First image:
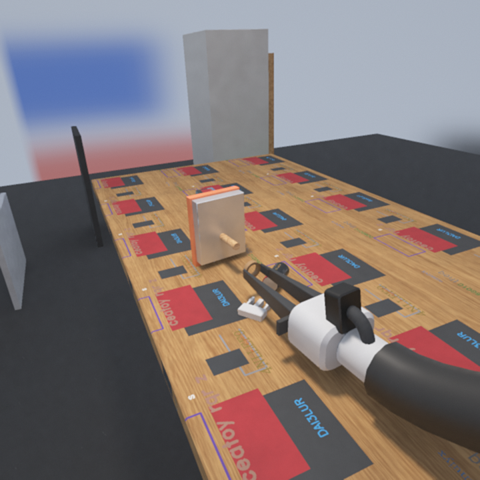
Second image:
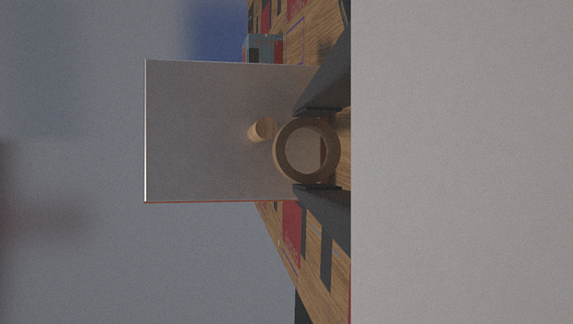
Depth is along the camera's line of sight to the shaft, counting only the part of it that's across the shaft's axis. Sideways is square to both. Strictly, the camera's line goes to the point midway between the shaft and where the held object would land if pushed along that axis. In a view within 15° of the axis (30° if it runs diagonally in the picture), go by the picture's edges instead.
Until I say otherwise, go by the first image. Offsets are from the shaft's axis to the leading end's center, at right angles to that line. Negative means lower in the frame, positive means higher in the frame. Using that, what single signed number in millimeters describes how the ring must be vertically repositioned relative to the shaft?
+14.7 mm
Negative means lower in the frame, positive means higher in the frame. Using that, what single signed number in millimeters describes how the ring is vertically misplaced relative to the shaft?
-14.7 mm
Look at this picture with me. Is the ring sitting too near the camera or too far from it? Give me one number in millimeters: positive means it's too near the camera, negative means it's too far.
+4.6 mm
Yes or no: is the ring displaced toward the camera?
Yes
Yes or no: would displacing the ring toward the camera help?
No
